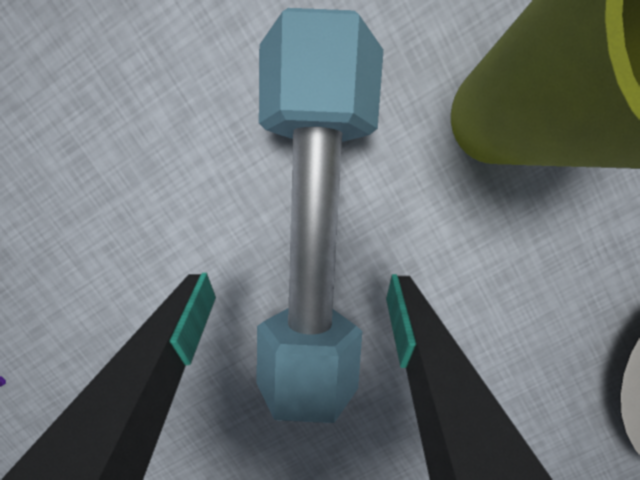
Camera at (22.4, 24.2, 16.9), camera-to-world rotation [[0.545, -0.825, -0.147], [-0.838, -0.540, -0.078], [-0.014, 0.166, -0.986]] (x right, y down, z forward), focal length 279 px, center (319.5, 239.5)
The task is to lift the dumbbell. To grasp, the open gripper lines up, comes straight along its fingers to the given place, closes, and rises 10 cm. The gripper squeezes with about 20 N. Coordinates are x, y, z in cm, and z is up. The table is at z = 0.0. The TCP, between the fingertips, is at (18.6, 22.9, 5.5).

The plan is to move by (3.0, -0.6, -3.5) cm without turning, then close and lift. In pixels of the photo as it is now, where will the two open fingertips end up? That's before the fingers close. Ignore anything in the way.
(274, 224) and (414, 225)

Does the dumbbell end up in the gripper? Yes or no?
Yes

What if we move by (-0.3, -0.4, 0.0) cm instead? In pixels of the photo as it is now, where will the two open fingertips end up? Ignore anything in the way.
(216, 294) and (391, 296)

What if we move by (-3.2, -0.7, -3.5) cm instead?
(220, 317) and (351, 318)

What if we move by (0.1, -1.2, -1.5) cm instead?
(247, 287) and (403, 288)
